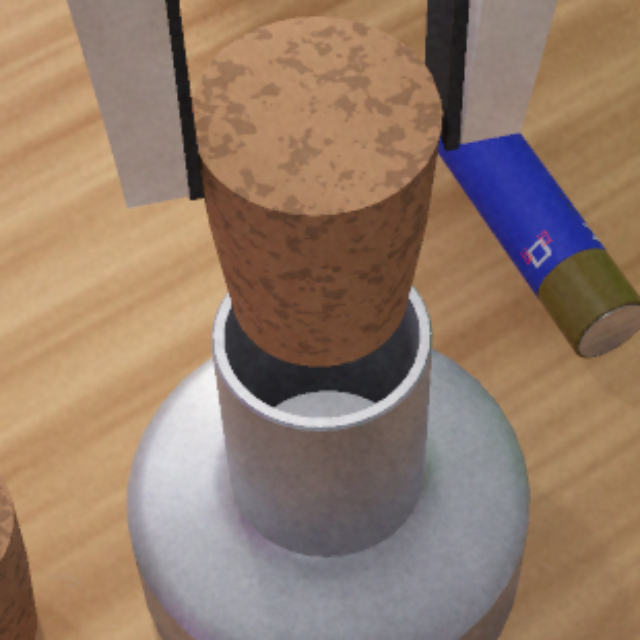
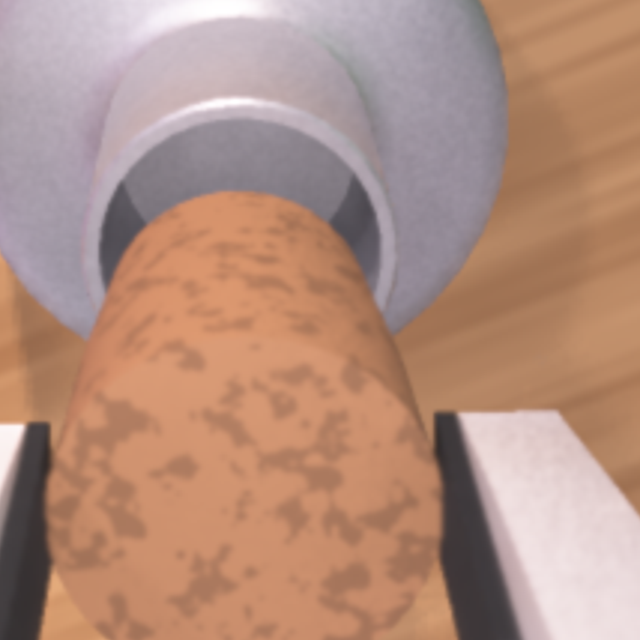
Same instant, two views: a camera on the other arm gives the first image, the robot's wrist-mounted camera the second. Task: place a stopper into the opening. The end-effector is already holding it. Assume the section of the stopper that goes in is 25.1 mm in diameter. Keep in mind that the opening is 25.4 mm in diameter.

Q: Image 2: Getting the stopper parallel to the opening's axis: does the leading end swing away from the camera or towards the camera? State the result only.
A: away

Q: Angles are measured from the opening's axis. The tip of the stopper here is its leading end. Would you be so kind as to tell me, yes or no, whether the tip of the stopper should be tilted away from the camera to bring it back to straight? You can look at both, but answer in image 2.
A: Yes
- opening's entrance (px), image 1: (321, 333)
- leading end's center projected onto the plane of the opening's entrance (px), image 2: (237, 268)

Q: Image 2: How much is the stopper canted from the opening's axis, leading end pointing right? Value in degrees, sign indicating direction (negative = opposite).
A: 0
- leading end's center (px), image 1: (319, 289)
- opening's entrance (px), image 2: (240, 255)
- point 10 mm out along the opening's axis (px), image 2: (241, 293)

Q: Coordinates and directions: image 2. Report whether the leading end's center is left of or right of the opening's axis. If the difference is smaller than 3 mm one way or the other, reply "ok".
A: ok
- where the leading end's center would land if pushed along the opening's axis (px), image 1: (321, 341)

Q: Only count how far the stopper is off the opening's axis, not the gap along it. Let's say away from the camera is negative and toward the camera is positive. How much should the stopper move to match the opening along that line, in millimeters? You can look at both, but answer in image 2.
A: +1.2 mm
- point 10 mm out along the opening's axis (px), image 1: (320, 288)
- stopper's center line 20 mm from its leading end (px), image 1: (317, 194)
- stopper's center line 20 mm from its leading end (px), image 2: (241, 420)
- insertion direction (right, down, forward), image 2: [-0.01, -0.33, 0.95]
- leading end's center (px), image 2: (238, 313)
